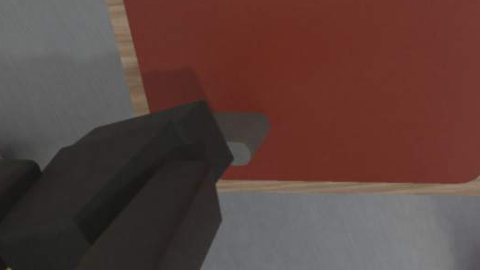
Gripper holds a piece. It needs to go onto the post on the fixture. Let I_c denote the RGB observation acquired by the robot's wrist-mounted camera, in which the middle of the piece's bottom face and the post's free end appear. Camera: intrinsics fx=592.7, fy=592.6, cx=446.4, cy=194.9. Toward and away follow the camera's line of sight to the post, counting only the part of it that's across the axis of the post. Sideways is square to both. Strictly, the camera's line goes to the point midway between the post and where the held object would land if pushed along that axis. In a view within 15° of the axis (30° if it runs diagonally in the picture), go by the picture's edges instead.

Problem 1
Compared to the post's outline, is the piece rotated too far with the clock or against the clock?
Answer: against
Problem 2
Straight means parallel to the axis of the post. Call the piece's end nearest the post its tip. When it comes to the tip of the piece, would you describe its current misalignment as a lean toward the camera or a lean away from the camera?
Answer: Toward
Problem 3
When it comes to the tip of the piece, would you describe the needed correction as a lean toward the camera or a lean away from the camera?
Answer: Away
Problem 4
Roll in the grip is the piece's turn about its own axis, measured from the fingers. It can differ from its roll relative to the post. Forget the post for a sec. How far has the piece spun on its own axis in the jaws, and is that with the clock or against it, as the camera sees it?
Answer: 16 degrees against the clock
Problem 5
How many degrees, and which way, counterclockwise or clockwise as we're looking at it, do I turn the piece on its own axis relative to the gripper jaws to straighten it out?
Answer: 16 degrees clockwise
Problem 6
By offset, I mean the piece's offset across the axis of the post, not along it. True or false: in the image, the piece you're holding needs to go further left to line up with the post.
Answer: False
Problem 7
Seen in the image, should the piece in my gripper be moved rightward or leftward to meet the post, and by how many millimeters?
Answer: Rightward, 8.9 mm
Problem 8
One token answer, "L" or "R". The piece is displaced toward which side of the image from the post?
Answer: L
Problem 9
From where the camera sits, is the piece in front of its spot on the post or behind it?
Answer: in front
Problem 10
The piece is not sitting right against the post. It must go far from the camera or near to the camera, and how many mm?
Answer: Far from the camera, by 2.9 mm.
